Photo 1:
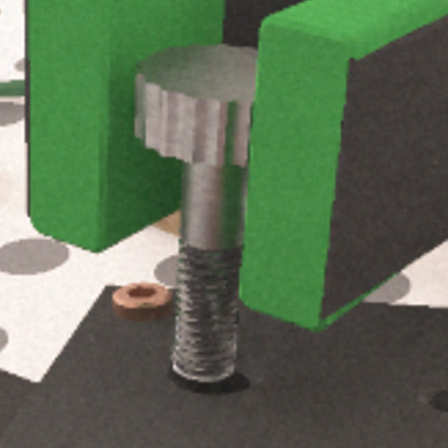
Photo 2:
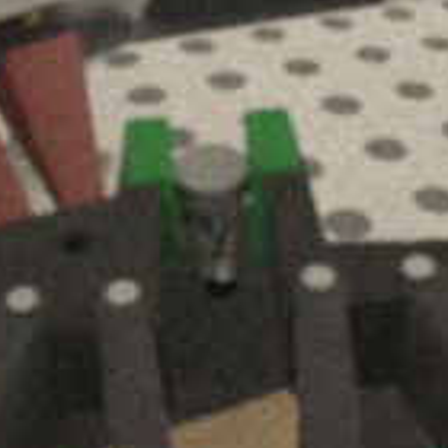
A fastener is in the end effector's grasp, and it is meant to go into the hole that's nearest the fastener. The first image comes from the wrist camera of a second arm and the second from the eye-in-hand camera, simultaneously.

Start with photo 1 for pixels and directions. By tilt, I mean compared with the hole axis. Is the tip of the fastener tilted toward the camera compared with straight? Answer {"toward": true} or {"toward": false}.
{"toward": false}
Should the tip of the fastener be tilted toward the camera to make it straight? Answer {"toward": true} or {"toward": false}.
{"toward": true}
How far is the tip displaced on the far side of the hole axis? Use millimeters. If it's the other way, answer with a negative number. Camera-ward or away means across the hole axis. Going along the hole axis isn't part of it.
-1.7
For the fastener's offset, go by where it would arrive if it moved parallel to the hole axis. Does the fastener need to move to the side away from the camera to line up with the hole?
Yes
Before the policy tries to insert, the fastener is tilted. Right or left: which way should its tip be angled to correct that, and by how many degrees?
Right, 5 degrees
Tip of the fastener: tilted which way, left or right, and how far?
5° to the left
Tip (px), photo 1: (203,367)
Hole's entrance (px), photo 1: (216,371)
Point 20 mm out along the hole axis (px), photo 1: (211,167)
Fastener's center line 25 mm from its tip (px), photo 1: (220,107)
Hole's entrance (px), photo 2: (219,283)
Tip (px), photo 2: (219,271)
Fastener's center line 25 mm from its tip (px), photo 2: (212,179)
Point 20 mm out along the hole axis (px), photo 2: (224,210)
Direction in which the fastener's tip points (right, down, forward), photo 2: [0.03, 0.79, 0.61]
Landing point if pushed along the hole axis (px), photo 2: (219,276)
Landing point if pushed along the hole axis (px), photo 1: (203,380)
